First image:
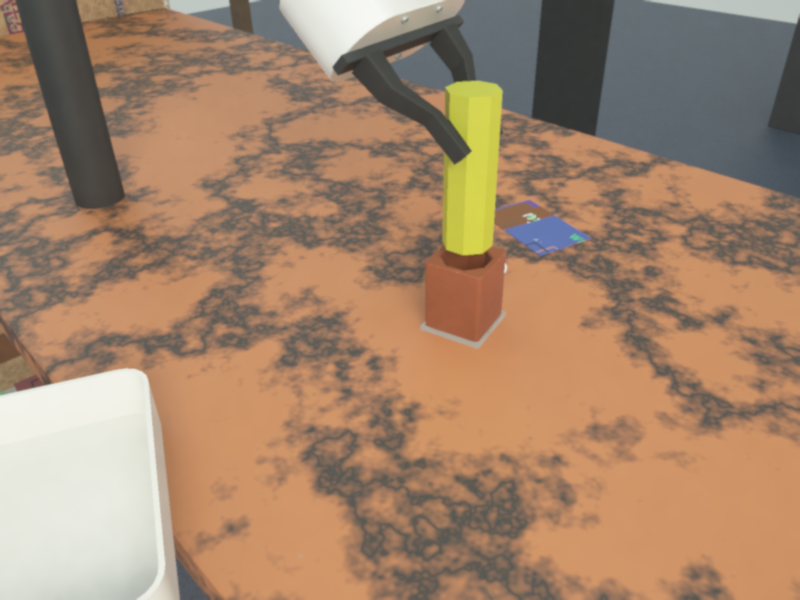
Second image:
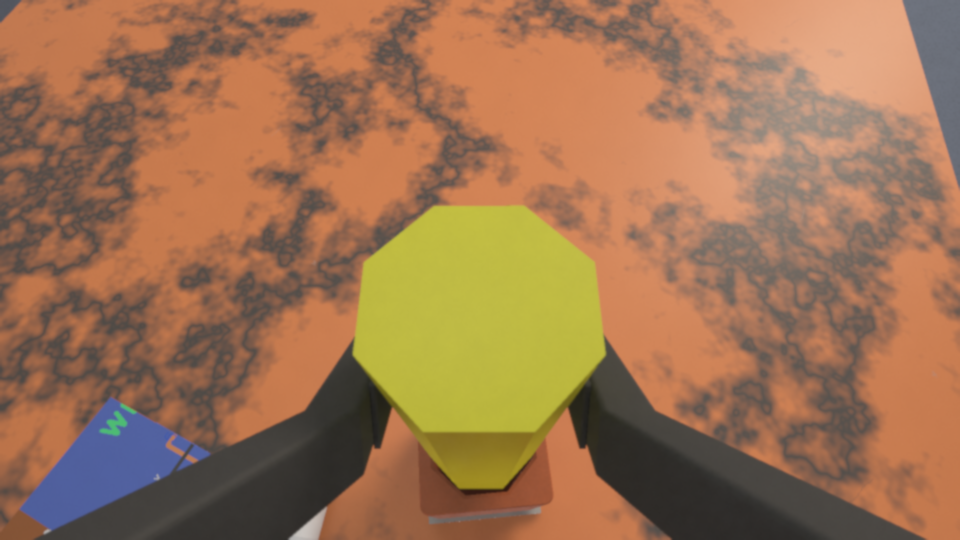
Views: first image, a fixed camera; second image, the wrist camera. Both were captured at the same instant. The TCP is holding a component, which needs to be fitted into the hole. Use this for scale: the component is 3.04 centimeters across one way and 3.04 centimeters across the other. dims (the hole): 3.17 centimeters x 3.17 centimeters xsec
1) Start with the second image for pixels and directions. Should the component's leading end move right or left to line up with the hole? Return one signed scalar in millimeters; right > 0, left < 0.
0
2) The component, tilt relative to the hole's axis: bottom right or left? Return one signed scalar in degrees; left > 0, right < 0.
-0.8
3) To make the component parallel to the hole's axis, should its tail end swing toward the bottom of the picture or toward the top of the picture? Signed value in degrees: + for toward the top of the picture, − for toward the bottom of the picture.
0.3
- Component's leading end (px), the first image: (467, 243)
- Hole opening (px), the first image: (466, 256)
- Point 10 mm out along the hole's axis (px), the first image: (466, 243)
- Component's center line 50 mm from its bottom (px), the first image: (470, 171)
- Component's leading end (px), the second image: (480, 434)
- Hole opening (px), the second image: (482, 439)
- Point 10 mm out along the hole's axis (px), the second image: (482, 434)
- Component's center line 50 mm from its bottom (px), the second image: (480, 396)
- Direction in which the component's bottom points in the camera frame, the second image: [0.00, 0.45, 0.89]
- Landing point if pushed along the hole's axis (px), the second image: (480, 439)
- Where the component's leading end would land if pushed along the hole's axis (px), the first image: (466, 256)
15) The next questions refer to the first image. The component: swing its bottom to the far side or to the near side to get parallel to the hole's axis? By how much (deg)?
Far side, 0.8°
